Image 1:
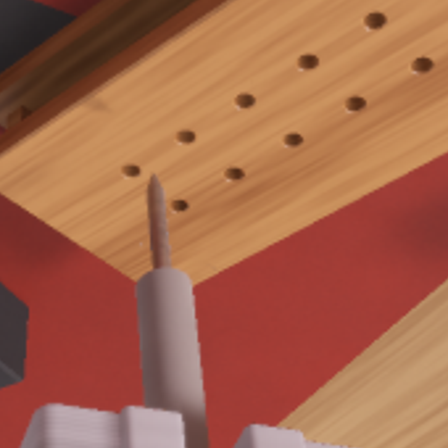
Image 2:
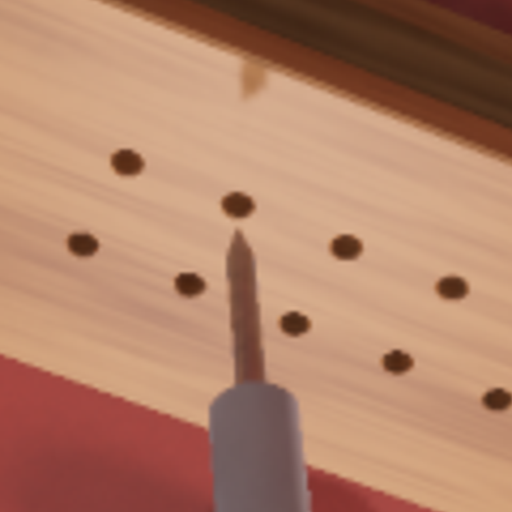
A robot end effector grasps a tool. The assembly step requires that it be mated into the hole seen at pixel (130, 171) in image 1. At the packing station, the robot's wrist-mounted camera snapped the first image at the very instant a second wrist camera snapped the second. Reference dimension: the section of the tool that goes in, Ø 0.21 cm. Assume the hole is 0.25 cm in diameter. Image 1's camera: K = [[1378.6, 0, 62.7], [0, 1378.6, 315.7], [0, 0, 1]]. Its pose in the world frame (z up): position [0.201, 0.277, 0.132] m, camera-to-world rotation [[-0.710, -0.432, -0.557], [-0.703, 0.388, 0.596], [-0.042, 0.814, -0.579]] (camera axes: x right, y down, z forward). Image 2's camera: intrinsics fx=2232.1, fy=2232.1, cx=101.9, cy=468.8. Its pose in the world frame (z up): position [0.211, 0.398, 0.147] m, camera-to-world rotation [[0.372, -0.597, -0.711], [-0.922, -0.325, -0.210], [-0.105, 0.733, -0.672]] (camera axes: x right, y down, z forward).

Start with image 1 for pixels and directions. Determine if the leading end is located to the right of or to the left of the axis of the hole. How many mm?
right, 2.8 mm
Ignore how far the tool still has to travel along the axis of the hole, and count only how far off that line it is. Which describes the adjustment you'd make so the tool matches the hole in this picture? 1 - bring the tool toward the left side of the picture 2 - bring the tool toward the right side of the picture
1
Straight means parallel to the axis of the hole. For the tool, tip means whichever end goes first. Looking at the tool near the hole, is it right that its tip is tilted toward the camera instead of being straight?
No
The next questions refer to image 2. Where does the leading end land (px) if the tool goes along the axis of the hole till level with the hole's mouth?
(244, 160)
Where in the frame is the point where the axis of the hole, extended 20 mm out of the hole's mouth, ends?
(98, 346)
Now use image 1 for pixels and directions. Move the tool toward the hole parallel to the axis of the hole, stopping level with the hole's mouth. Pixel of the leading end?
(153, 125)
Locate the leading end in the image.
(153, 173)
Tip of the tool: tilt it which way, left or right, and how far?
4° to the right
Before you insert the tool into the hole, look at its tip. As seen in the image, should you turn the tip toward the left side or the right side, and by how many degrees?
The right side, 4 degrees
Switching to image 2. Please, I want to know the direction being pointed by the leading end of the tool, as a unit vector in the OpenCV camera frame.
[-0.02, -0.75, 0.67]
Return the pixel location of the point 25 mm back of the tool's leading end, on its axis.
(260, 486)
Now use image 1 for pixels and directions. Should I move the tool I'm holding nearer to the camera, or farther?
I should move it farther.
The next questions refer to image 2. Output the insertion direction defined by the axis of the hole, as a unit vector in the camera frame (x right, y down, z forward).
[0.11, -0.73, 0.67]
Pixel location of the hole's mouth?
(126, 163)
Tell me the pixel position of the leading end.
(237, 228)
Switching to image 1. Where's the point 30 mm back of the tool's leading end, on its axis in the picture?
(171, 368)
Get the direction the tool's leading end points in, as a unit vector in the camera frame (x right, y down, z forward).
[-0.02, -0.75, 0.67]
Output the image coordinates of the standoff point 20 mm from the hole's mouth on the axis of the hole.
(128, 298)
